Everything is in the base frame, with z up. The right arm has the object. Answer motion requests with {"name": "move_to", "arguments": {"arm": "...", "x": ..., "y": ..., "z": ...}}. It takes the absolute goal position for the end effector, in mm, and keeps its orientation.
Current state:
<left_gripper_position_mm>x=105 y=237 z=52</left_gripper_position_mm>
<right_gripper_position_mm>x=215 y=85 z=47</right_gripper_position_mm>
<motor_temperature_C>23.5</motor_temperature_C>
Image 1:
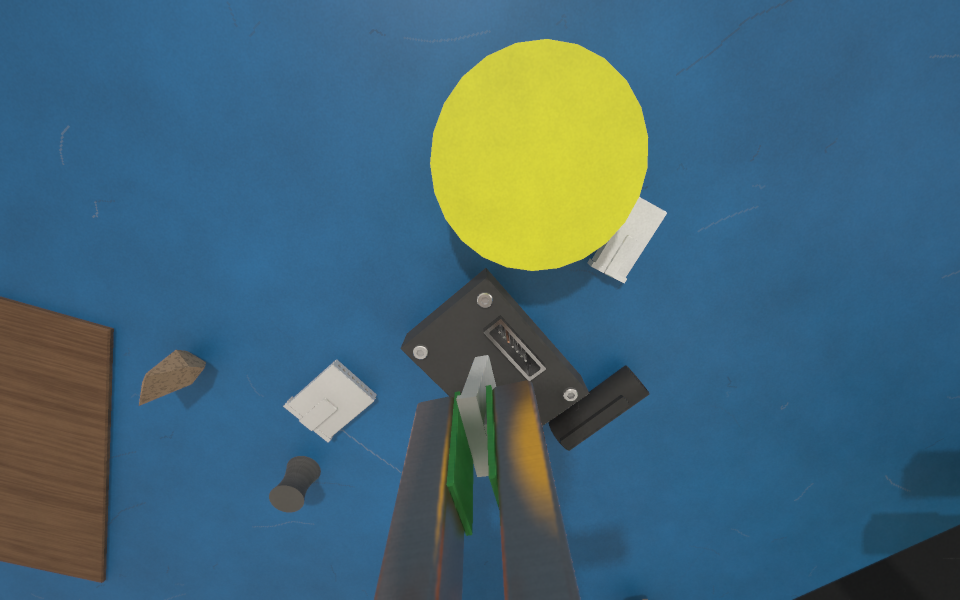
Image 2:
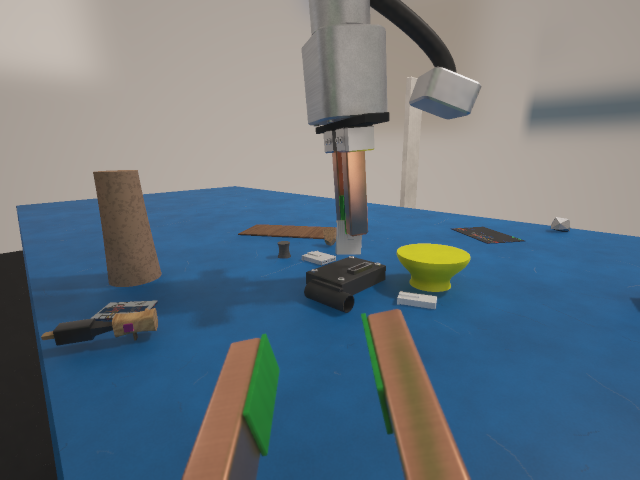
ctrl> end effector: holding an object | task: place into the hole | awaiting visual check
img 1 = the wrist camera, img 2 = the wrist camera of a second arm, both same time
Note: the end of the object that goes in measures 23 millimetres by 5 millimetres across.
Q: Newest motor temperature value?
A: 23.5 C

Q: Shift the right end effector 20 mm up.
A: {"name": "move_to", "arguments": {"arm": "right", "x": 215, "y": 85, "z": 67}}
